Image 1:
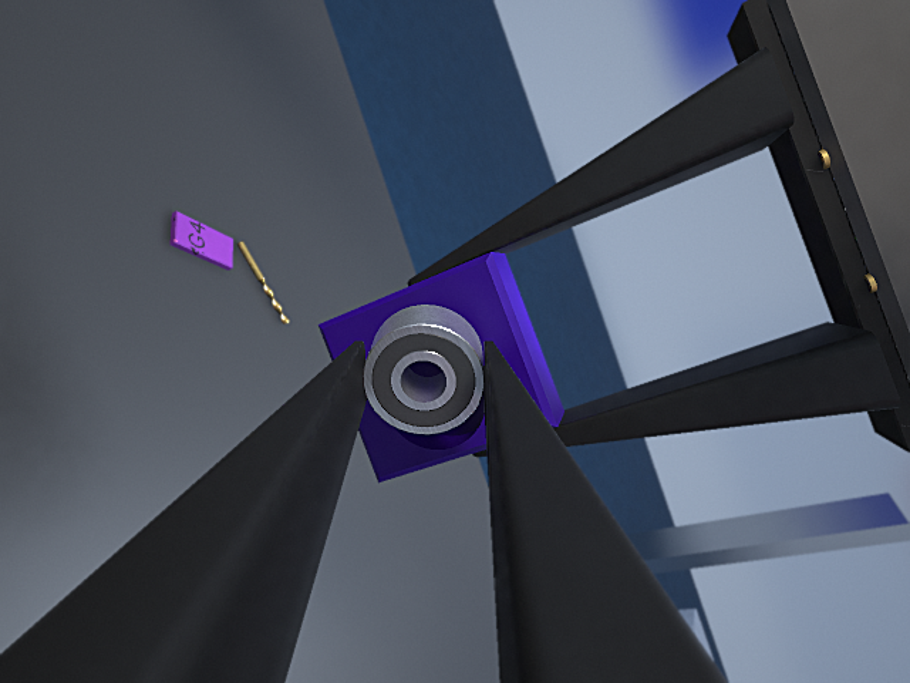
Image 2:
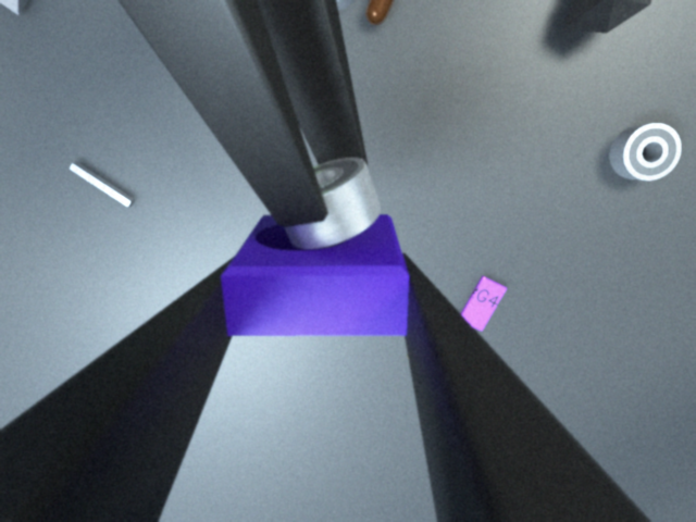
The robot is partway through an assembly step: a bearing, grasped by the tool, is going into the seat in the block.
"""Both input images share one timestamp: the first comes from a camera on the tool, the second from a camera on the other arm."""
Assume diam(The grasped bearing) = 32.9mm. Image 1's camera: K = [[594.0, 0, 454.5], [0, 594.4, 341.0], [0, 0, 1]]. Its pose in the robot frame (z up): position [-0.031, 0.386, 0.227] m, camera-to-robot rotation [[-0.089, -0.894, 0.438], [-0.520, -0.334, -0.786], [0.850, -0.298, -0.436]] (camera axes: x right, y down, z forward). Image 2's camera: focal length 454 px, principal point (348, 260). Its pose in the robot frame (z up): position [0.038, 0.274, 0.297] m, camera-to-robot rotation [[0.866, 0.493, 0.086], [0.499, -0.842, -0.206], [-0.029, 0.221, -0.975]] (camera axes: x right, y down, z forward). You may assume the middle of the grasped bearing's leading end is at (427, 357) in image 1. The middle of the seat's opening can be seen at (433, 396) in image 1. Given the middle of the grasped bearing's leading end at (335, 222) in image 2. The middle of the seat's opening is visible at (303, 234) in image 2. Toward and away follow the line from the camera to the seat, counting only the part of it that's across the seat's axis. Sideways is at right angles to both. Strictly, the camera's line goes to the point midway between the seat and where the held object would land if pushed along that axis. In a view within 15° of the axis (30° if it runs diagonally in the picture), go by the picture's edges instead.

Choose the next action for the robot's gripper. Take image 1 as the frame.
Swing the bearing's tail end 20 degrees toward the top of the picture and 6 degrees to the far side, pivoting on its leading end. Move the bearing 10.9 mm toward the bottom of the picture and 6.5 mm to the far side. Then push it straight in.
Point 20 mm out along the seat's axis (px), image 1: (410, 411)
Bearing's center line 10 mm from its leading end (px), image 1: (425, 372)
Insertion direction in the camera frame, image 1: [0.28, -0.11, 0.95]
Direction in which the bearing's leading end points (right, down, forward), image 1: [0.02, -0.37, 0.93]
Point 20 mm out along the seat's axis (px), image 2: (300, 178)
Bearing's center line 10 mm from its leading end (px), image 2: (324, 196)
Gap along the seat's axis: 6.0 mm
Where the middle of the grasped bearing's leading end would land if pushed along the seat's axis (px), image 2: (335, 238)
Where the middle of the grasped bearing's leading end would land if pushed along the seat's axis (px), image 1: (433, 355)
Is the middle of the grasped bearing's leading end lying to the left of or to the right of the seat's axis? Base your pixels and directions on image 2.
Right
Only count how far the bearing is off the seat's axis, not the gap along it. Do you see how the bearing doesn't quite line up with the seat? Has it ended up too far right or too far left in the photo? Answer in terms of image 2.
It's ended up too far right.
